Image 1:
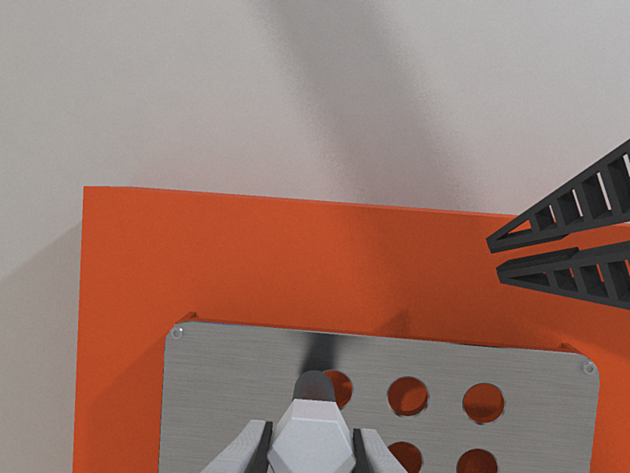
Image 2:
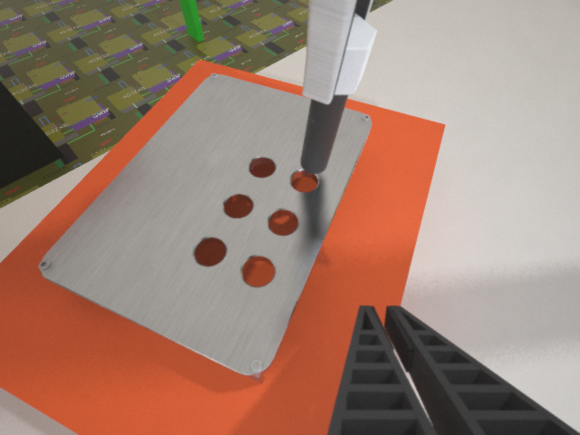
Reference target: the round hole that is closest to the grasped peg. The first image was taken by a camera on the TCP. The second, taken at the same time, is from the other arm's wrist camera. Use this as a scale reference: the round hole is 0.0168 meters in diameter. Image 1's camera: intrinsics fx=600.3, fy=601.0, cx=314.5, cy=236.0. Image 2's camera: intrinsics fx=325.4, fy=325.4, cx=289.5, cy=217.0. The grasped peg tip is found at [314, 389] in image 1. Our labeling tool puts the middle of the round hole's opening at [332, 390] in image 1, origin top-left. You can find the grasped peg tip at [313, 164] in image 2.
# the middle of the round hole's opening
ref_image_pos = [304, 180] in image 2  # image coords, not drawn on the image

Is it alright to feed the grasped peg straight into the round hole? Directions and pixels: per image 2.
No. Swing the grasped peg's back end 5 degrees left and 4 degrees away from the camera, pivoting on its tip. Move the grasped peg 5 mm left and 6 mm toward the camera. Then slide it straight in.
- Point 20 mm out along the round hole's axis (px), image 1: [331, 408]
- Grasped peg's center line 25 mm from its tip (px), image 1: [313, 405]
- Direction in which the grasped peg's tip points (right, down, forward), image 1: [0.01, 0.02, 1.00]
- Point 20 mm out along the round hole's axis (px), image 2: [305, 157]
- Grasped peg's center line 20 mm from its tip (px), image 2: [318, 141]
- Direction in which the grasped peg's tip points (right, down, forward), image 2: [-0.08, 0.46, 0.88]
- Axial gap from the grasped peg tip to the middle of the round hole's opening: 8 mm
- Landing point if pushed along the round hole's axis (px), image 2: [312, 172]
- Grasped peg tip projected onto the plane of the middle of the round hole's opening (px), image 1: [315, 383]
